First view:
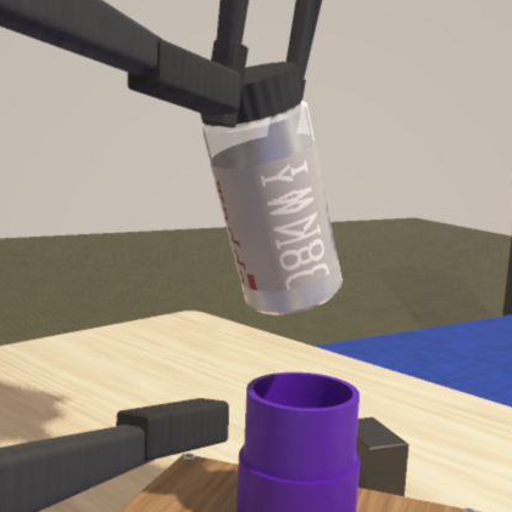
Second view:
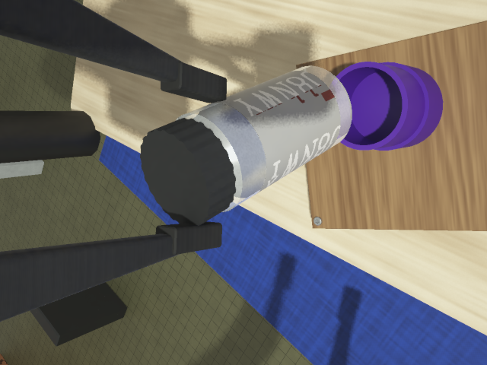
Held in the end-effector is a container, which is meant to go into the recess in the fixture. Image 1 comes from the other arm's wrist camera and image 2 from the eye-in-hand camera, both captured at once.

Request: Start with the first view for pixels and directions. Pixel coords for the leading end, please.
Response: [294, 293]
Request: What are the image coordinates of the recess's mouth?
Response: [303, 390]
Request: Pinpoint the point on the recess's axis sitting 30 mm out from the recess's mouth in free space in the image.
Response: [307, 315]
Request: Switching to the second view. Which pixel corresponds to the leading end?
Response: [317, 106]
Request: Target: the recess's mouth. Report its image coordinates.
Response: [363, 106]
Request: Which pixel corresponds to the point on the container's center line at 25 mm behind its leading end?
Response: [282, 124]
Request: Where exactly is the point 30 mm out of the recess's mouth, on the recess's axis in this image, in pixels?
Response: [337, 106]
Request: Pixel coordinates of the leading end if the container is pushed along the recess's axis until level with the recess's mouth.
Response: [353, 107]
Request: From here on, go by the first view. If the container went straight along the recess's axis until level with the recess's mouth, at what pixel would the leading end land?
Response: [289, 387]
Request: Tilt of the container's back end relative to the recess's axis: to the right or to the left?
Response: left
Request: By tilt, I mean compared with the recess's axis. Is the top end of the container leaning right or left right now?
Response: Left
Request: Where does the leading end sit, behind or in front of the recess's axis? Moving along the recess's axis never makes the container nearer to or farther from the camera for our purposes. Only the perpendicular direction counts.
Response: behind
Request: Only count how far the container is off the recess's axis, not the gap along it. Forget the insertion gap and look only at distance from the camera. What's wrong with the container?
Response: Too far from the camera.
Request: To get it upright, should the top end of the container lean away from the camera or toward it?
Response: away
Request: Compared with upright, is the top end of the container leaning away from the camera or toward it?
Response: toward
